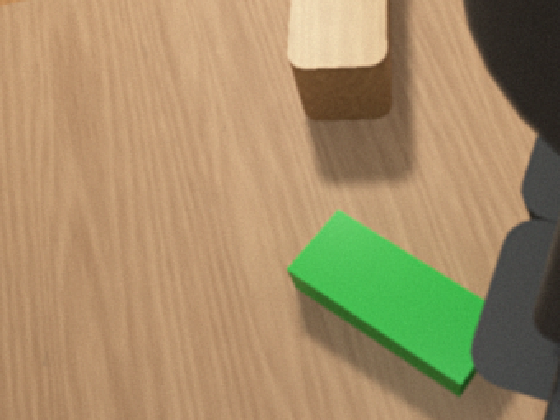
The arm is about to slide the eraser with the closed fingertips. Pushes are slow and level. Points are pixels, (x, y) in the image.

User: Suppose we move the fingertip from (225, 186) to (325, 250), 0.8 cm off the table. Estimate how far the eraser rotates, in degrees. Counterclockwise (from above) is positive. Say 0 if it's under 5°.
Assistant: 0
